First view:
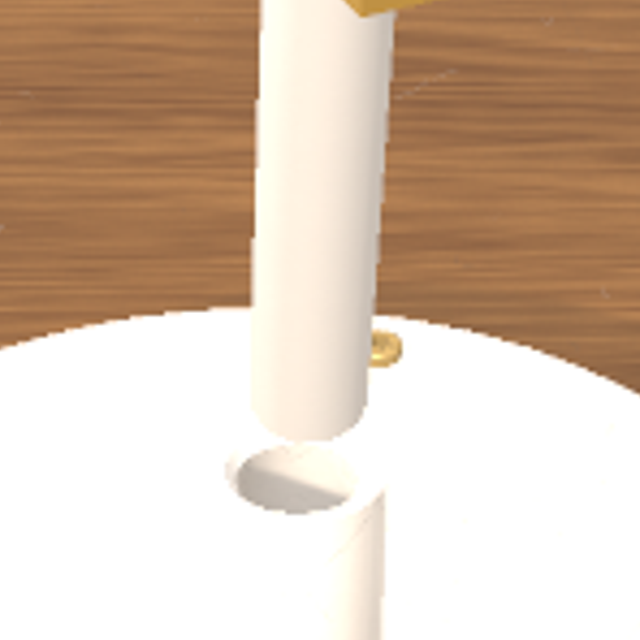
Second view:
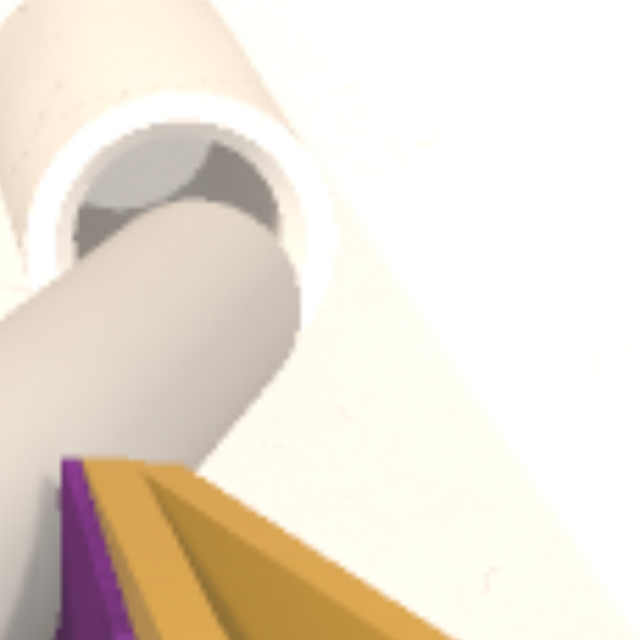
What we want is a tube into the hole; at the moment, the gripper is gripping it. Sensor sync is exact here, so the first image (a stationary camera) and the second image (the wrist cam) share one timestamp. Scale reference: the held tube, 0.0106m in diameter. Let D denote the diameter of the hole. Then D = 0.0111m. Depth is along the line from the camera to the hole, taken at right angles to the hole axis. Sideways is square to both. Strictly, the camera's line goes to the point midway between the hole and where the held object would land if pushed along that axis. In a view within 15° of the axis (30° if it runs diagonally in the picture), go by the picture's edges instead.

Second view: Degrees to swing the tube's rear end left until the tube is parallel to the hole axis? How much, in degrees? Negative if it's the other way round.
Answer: -11.9

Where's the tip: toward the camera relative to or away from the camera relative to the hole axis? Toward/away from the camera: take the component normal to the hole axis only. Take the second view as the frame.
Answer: away

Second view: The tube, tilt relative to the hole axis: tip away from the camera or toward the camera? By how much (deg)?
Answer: away, 14.1 degrees

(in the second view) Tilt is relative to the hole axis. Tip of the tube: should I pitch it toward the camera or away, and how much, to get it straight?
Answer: Toward, 14.1°

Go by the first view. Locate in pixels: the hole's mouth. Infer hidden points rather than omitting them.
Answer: (297, 469)

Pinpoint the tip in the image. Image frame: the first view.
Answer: (308, 395)

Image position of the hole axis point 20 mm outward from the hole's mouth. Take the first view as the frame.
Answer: (300, 284)

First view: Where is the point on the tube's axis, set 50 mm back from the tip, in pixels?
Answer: (327, 20)

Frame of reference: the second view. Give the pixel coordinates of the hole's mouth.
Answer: (180, 243)

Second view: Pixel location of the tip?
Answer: (196, 304)

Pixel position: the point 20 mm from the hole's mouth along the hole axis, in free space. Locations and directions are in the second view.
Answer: (233, 358)

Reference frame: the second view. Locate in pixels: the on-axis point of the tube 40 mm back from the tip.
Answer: (41, 451)

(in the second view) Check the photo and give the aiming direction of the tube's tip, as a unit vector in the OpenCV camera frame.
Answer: [0.30, -0.09, 0.95]

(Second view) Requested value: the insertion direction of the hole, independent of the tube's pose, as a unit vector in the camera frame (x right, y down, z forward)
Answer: [0.01, -0.23, 0.97]

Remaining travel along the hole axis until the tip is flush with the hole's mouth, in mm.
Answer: 8 mm

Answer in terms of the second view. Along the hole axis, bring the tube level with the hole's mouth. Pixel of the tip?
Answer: (177, 260)

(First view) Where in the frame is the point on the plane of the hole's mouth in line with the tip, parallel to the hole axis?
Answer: (307, 468)
